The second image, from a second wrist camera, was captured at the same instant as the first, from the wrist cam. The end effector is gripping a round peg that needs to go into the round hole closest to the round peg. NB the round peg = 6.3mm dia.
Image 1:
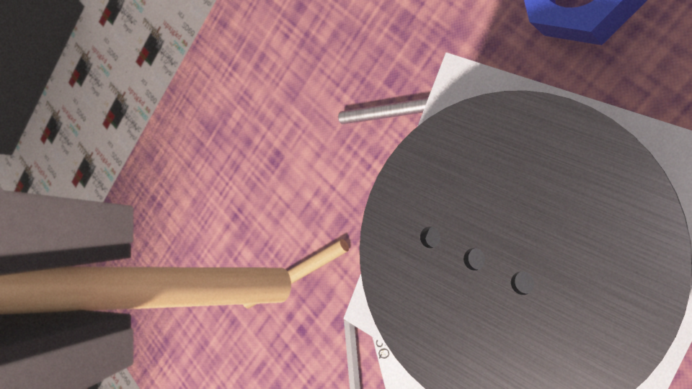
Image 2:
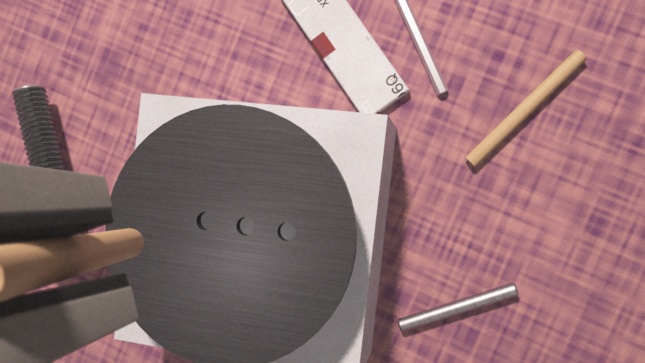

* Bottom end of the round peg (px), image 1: (280, 284)
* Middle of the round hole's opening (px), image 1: (474, 259)
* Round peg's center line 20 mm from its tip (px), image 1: (180, 286)
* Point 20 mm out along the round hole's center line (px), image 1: (447, 263)
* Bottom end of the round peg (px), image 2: (129, 243)
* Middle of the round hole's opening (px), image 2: (245, 226)
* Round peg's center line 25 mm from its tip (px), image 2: (92, 251)
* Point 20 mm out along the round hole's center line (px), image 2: (225, 229)
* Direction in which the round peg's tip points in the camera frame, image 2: [-0.07, 0.05, 1.00]
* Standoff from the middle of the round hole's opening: 87.8 mm
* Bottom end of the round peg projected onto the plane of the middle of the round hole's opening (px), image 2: (255, 222)
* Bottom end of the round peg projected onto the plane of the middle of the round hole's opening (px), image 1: (461, 259)

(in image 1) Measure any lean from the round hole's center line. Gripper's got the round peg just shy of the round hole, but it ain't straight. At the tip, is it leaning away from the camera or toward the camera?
Toward

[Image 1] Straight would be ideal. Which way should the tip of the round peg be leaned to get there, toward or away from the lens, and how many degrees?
Away from the lens, 15°

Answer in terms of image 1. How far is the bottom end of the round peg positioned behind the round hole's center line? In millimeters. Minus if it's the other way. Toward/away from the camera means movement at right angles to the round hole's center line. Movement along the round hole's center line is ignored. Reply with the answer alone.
+4.0

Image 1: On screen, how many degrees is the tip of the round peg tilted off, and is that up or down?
6°, down

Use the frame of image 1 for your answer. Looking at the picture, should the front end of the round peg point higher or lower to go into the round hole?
higher

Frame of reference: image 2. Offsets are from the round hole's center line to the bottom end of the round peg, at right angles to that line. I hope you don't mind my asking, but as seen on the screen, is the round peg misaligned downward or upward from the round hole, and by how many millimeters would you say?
Upward, 0.7 mm

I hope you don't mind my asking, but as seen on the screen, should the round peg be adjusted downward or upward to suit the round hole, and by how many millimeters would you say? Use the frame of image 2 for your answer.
Downward, 0.7 mm

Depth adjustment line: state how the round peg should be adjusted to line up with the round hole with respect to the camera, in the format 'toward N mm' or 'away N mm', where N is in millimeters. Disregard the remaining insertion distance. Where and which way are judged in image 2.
away 4.0 mm

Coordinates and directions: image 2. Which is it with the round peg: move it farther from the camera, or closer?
Move it farther from the camera, 4.0 mm.
